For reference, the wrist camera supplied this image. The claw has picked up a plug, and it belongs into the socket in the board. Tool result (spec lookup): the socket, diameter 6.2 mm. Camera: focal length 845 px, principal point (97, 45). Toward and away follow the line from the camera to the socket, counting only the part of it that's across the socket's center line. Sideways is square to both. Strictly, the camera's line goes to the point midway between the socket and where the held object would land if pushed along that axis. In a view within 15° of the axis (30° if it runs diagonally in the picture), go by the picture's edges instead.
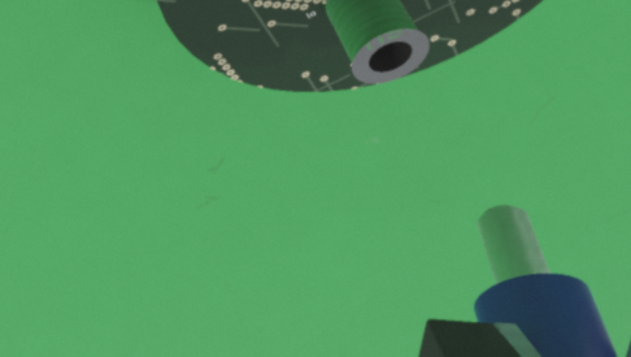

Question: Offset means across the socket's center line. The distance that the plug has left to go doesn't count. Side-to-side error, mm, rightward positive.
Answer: 2 mm

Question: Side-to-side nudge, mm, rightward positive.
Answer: -2 mm

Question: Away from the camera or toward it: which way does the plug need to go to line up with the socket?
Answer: away

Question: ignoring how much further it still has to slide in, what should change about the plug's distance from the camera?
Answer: make it farther

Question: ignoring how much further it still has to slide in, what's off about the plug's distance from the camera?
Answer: it's too close

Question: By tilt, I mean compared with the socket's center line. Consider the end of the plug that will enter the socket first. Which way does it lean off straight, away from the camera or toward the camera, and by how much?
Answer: Away from the camera, 8°

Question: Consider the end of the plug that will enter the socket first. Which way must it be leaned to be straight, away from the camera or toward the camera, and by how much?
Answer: Toward the camera, 8°

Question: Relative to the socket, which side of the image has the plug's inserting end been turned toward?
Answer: Right

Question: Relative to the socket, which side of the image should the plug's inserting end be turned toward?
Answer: Left

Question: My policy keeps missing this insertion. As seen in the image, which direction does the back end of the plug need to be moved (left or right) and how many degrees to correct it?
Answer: Right, 9 degrees
